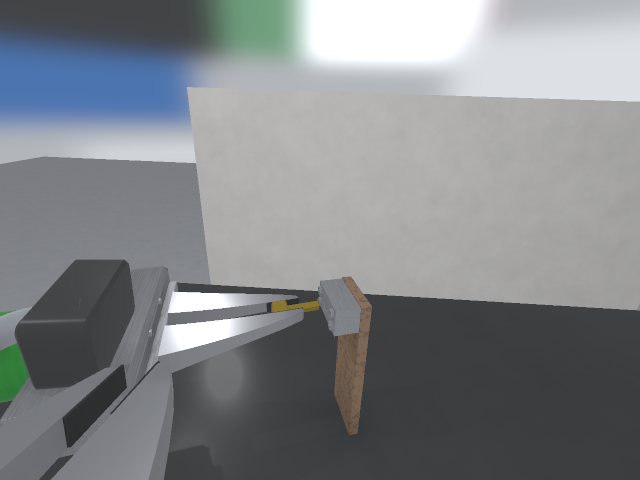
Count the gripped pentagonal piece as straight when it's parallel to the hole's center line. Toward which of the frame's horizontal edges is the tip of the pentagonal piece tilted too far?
Toward the top edge

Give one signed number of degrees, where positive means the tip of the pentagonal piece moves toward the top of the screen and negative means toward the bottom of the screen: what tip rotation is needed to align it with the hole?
-2

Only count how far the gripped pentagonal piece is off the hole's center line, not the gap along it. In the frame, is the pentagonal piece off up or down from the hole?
up
